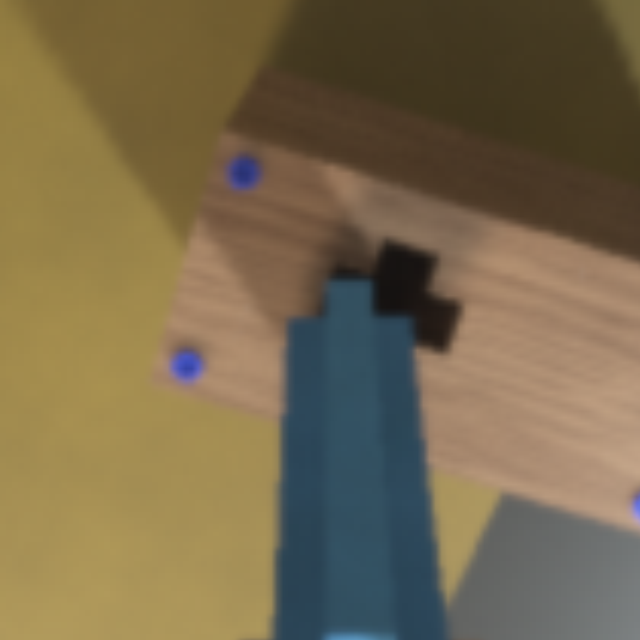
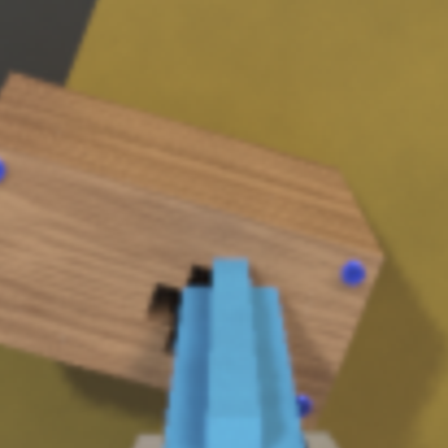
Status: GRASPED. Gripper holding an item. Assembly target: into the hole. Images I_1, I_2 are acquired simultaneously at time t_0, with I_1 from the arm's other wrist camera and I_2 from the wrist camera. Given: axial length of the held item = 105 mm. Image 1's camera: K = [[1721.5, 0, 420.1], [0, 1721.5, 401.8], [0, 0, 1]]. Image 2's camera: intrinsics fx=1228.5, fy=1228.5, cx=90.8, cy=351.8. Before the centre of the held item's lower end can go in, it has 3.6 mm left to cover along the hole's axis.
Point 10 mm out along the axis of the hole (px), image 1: [390, 326]
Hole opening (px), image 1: [391, 309]
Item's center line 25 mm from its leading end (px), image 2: [230, 334]
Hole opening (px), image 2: [198, 314]

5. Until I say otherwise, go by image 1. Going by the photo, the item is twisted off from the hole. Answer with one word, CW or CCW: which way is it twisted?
CCW

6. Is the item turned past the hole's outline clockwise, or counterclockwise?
counterclockwise
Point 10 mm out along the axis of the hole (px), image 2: [199, 331]
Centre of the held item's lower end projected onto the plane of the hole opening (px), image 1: [349, 332]

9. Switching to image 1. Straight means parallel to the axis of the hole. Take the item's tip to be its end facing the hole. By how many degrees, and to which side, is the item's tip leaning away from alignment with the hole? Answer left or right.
4 degrees, left
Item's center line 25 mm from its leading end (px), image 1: [351, 403]

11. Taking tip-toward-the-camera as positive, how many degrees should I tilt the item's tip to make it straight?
-7 degrees

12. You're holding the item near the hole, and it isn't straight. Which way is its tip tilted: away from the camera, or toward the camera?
toward

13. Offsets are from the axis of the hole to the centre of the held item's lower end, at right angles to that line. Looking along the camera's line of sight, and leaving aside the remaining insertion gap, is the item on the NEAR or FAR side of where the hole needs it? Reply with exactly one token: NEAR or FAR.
FAR

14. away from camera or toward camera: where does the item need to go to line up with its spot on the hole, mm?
toward camera, 5 mm
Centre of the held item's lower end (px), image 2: [230, 304]
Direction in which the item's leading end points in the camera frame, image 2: [0.10, -0.29, 0.95]
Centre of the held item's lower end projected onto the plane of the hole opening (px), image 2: [229, 298]
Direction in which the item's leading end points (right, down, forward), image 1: [-0.05, -0.44, 0.90]
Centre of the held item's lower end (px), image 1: [348, 338]
